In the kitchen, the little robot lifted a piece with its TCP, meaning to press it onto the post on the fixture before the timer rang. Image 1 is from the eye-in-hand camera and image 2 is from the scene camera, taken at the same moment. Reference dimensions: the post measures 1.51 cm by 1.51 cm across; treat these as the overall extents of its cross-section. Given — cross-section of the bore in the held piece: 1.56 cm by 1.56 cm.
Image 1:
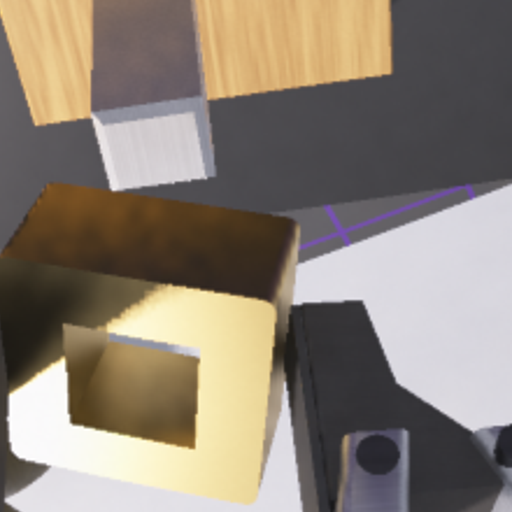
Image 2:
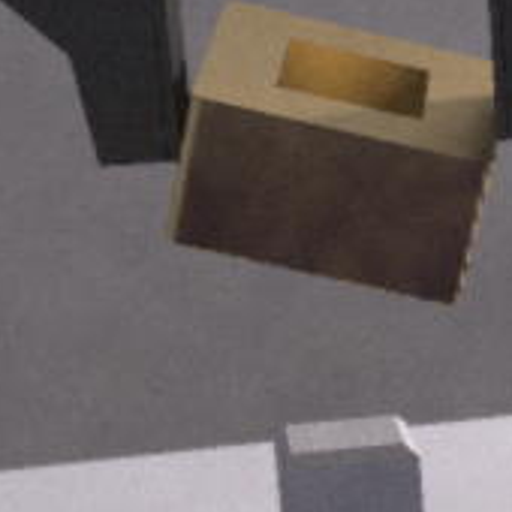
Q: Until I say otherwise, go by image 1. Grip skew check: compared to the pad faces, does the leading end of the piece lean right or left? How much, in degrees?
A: 17° right
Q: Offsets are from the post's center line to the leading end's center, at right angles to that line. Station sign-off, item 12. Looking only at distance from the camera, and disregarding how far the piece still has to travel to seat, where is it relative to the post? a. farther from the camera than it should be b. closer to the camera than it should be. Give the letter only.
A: a
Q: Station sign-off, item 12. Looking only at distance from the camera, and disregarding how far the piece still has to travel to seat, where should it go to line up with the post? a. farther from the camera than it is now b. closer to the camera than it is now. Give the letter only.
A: b
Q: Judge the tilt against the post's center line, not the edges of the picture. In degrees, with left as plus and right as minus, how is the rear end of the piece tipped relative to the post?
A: +17°
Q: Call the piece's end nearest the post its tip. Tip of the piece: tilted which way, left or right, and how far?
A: 17° to the right
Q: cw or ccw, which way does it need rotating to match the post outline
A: ccw
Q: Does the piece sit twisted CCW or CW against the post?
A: It sits twisted 8° CW.
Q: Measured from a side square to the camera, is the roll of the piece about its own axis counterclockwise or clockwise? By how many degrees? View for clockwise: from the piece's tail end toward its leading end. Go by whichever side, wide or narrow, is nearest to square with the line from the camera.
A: 17° counterclockwise
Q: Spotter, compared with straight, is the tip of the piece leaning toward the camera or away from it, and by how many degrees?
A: Away from the camera, 14°
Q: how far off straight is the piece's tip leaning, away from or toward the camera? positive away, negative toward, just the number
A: +14°
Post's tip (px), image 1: [155, 152]
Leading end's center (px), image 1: [167, 303]
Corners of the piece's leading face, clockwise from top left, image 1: [44, 179], [301, 217], [281, 416], [55, 374]
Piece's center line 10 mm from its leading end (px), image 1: [146, 353]
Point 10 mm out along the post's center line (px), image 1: [158, 203]
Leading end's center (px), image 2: [323, 217]
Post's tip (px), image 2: [343, 433]
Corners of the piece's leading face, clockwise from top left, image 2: [201, 134], [467, 195], [458, 309], [162, 242]
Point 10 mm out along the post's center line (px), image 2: [336, 345]
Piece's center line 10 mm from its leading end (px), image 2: [342, 134]
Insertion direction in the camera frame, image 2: [0.06, 0.96, 0.25]
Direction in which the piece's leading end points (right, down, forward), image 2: [-0.23, 0.86, 0.46]
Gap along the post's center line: 23.4 mm
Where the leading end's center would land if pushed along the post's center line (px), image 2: [340, 424]
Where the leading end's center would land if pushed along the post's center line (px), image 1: [160, 174]
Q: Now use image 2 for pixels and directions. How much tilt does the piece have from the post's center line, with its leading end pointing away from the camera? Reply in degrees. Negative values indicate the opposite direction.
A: 15
